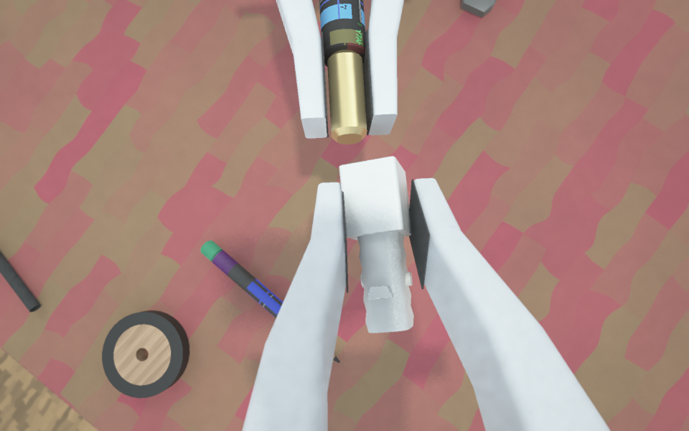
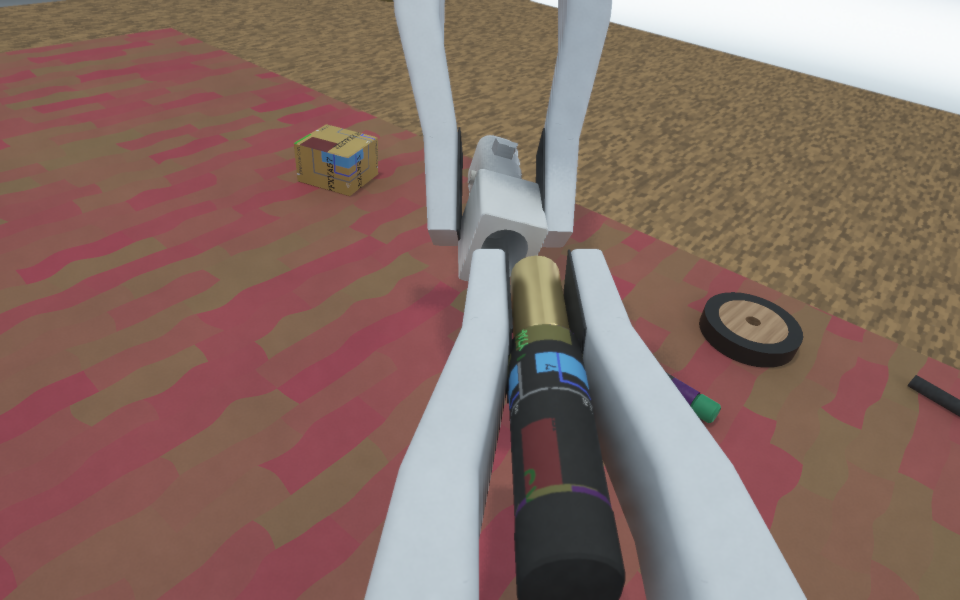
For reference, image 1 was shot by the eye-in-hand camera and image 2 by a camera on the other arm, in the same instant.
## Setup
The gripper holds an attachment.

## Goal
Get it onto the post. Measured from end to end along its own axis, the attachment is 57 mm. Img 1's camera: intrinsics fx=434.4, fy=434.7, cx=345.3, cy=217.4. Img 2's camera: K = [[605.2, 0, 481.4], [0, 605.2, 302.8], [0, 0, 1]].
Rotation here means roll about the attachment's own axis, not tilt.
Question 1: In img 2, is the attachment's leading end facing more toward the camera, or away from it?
toward
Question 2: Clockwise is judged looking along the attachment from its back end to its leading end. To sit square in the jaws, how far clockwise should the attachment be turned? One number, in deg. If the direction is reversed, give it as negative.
17
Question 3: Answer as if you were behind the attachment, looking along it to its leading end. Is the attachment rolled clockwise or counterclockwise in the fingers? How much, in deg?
17° counterclockwise
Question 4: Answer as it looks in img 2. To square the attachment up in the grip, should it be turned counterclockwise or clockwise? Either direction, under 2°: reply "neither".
counterclockwise
